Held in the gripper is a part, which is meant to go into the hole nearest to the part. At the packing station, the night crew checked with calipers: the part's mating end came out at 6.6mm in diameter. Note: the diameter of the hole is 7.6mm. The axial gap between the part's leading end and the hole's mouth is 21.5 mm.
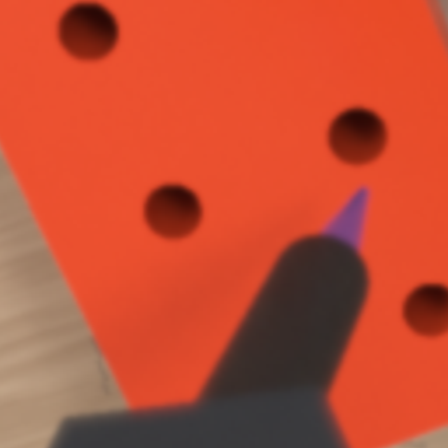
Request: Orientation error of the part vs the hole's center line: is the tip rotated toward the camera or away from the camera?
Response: away

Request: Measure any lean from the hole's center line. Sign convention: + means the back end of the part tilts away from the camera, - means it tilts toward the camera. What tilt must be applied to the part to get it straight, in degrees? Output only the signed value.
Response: +5.2

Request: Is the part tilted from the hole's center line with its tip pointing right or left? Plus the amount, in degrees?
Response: 7.7° right

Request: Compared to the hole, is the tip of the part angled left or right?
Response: Right.
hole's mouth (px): (357, 136)
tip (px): (363, 192)
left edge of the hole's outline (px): (327, 138)
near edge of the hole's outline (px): (355, 107)
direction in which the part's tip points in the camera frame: [0.19, -0.33, 0.92]
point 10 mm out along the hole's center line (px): (359, 161)
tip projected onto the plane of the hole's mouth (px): (359, 136)
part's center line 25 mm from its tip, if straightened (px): (369, 270)
